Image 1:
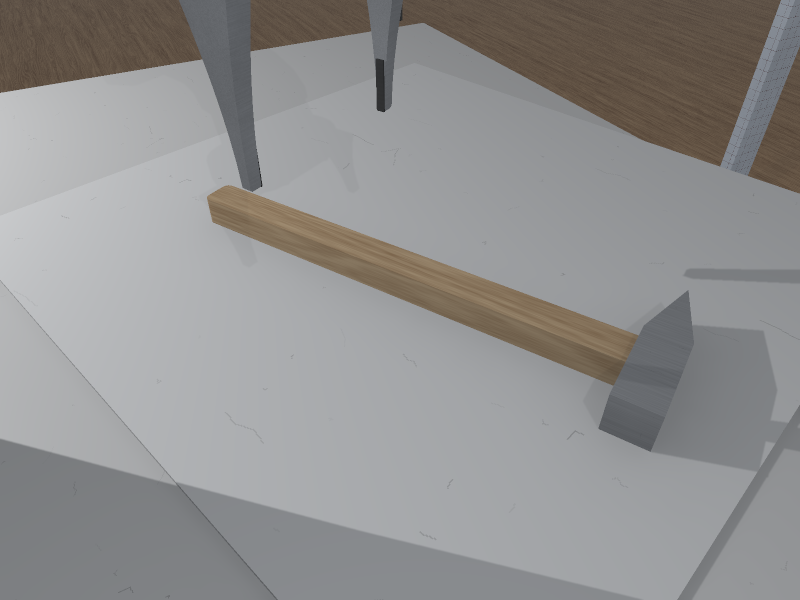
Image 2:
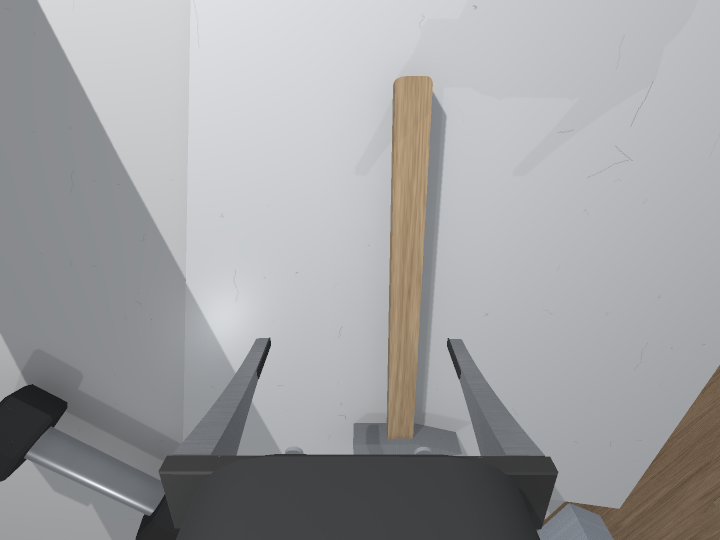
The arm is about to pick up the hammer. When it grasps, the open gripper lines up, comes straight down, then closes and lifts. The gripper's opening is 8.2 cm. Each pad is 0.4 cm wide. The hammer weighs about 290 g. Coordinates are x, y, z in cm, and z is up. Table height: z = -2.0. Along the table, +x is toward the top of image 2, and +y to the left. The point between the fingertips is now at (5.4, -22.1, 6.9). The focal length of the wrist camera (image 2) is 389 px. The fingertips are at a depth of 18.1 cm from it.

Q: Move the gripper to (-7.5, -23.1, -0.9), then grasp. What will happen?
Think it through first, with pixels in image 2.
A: Open fingertips: (320, 422) and (425, 423)
Their height above the table: 1.1 cm
Way in: clear.
The fingers overlap it by 0.5 cm from their tips.
Width at the pads: 1.9 cm
Once gripped, the pads press on it head-on.
Weight: about 290 g
Center of mass: (397, 421), 0.3 cm horizontally from the middle of where it's gripped
The pads can hold that.
Answer: It's held firmly, and lifts cleanly.
